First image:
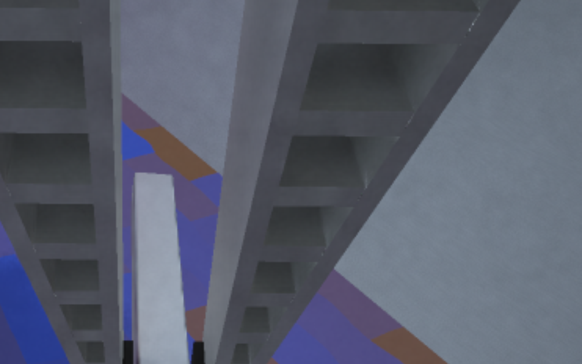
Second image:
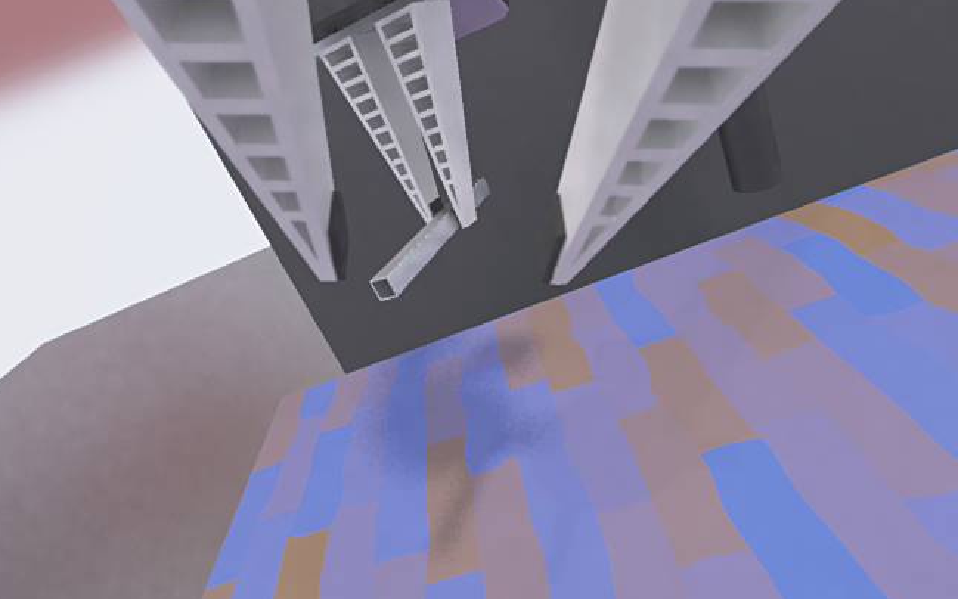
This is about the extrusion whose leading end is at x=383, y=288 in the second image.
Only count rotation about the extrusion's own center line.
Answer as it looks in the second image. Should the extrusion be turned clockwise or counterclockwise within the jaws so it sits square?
Clockwise
